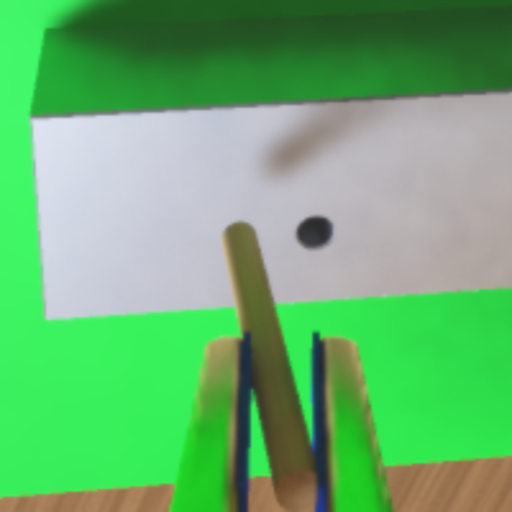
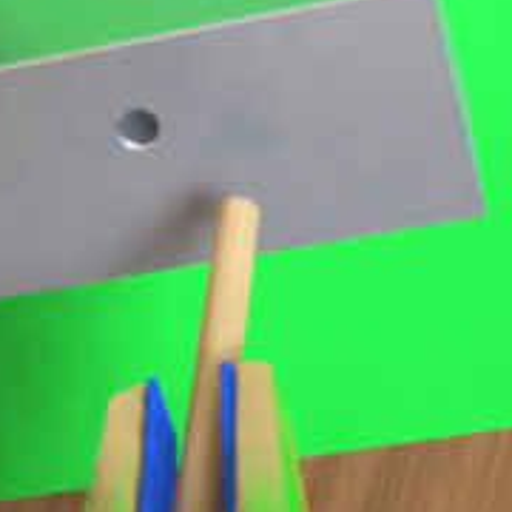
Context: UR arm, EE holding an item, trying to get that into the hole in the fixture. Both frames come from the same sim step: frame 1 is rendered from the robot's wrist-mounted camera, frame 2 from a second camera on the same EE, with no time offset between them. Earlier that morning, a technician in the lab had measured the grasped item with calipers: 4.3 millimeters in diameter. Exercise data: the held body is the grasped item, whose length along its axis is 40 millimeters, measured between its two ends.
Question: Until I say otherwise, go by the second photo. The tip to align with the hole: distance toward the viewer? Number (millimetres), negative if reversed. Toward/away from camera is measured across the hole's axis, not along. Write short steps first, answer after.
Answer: The second photo: tip at (238, 212), hole at (138, 129)
The first photo: tip at (239, 237), hole at (315, 232)
Let g be the gap along the axis, d the offset away from the second photo's camera, and s the offset to the right in the second photo
s ≈ 12.1 mm
In the second photo it looks 6.2 mm out along the axis: 0.59 g + 0.81 d - 0.05 s = 6.2
In the first photo it looks -1.1 mm out along the axis: 0.63 g - 0.66 d - 0.41 s = -1.1
Solving: g = 8.5 mm, d = 2.2 mm
Final answer: 2.2

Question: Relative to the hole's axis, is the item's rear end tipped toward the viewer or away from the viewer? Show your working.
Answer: Tip at (238, 212)
30 mm back along its center line: (202, 473)
If it were straight, that would be at (217, 442)
The difference has a component of 35.8 px away from the viewer
At about 8.85 px/mm, that's 35.8 / 8.85 = 4.0 mm
Its rear end leans asin(4.0 / 30) = 8° that way, so its tip points toward the viewer
Final answer: Away

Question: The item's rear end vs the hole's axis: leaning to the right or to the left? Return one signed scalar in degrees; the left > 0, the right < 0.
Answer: 2
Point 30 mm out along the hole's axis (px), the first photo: (348, 422)
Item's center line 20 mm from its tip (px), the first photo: (264, 346)
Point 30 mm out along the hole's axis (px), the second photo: (97, 326)
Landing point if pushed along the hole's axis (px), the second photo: (243, 163)
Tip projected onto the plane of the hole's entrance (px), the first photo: (235, 193)
